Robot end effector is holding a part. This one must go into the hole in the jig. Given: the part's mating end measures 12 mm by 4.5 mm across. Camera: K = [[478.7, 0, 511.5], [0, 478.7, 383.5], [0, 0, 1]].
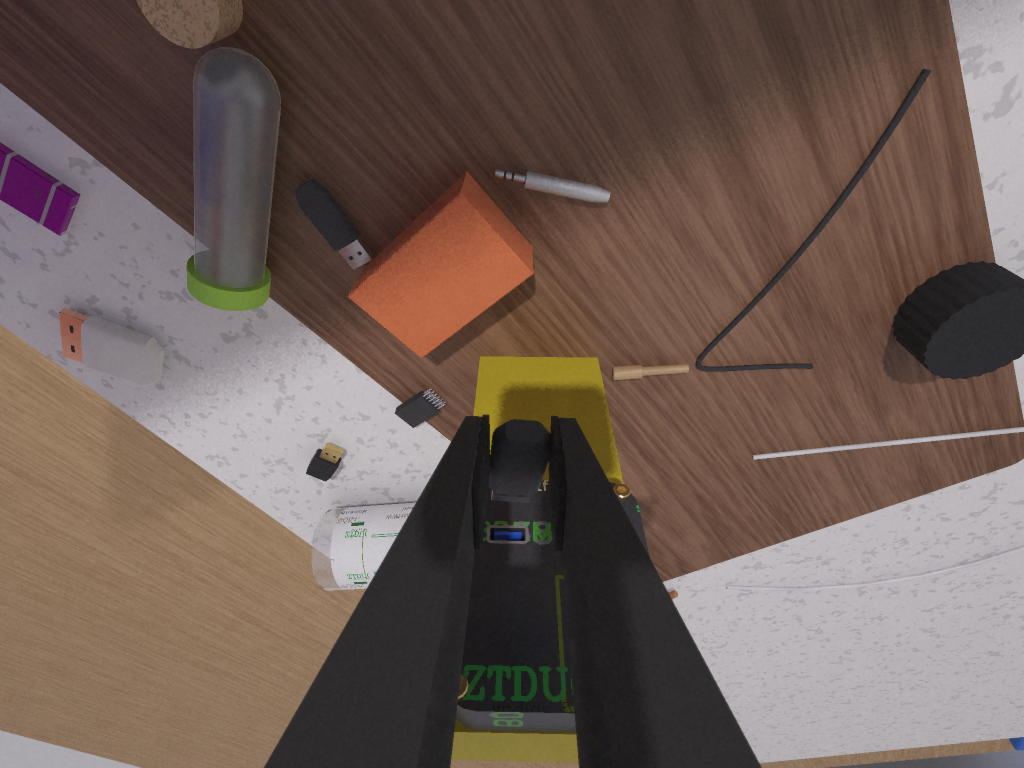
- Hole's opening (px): (507, 534)
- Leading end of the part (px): (510, 494)
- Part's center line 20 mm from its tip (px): (516, 468)
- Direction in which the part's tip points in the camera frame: [-0.08, 0.56, 0.83]
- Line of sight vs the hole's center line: 33 deg
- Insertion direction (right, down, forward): [0.00, 0.77, 0.64]
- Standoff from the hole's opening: 2.7 cm
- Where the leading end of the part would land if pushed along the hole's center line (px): (510, 542)
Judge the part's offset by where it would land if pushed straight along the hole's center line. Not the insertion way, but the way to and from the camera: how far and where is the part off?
3 mm too close to the camera
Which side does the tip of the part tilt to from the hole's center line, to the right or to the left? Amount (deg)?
Left, 4 deg
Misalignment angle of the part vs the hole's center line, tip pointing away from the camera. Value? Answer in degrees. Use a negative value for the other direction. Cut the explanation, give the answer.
16
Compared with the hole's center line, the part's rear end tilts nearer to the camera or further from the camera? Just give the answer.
Nearer
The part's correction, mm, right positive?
-1 mm
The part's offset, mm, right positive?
1 mm
